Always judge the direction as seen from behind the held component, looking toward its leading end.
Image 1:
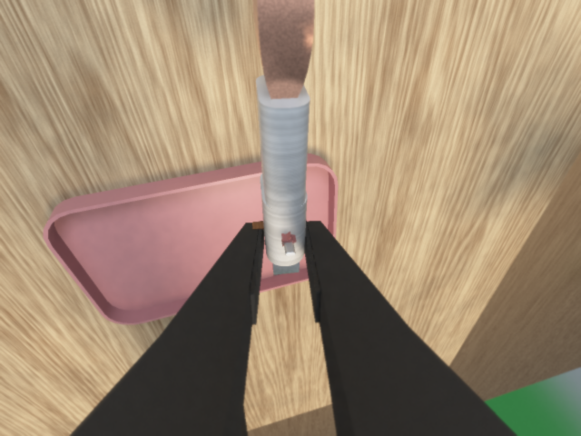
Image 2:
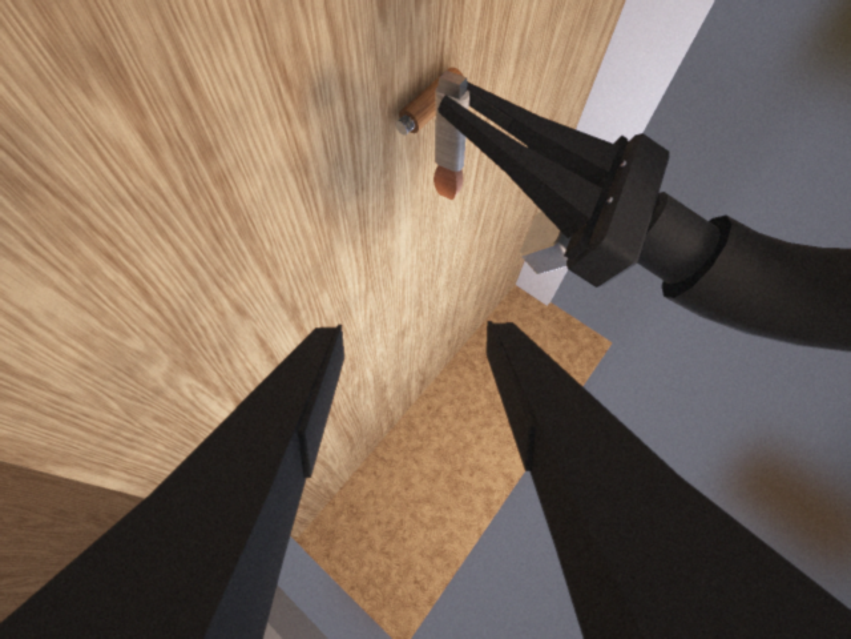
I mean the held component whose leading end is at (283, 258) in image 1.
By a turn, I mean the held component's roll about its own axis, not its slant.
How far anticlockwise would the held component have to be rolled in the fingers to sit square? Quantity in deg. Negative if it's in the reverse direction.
-5.9
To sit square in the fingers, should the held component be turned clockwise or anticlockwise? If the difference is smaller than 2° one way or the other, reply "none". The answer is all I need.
clockwise
